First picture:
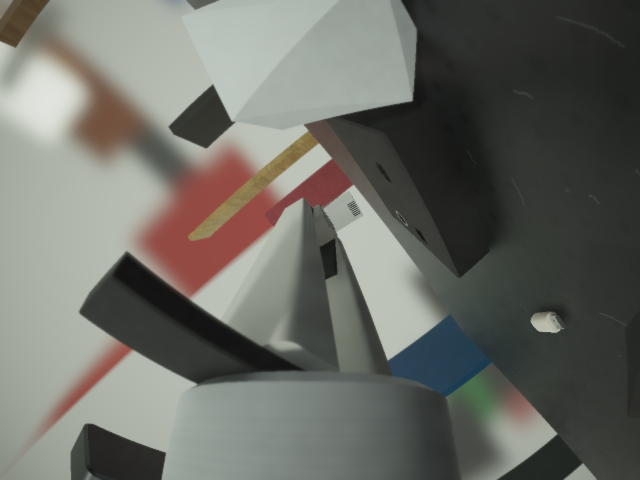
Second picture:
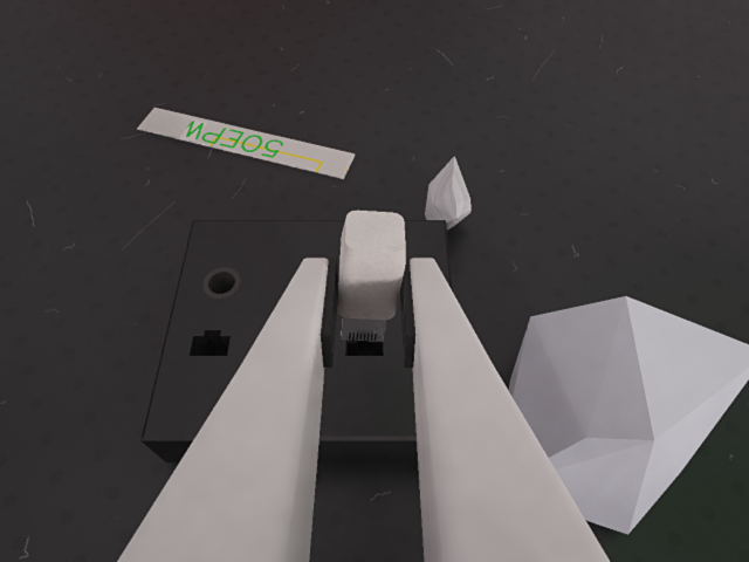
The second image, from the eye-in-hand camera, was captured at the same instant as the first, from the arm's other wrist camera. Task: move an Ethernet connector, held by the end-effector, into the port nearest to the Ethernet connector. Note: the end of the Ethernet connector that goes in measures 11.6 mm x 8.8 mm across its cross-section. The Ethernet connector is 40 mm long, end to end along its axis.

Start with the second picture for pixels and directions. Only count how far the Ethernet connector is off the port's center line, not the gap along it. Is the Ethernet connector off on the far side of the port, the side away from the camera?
No

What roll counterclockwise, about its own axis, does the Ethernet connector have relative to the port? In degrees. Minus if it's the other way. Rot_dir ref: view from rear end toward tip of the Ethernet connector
0.0

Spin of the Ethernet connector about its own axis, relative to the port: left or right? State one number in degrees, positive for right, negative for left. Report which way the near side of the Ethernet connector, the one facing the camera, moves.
0.0

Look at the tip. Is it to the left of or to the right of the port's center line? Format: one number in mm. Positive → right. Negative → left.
-0.6

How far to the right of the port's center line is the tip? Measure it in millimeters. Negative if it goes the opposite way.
-0.6
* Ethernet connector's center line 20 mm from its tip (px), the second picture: [368, 286]
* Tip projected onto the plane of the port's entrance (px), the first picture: [389, 176]
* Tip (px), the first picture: [356, 203]
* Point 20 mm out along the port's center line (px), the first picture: [351, 198]
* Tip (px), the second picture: [362, 331]
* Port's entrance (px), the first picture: [383, 172]
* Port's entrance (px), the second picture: [364, 345]
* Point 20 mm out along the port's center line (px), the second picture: [363, 314]

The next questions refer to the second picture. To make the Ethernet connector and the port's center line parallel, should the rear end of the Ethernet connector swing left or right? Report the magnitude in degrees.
5.5° left
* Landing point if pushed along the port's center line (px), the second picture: [363, 361]

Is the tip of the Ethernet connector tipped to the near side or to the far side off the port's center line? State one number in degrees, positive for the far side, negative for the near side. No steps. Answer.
-5.9

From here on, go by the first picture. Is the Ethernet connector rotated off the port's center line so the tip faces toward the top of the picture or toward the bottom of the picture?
Down

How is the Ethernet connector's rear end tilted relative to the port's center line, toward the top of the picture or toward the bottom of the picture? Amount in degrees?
7.6° up
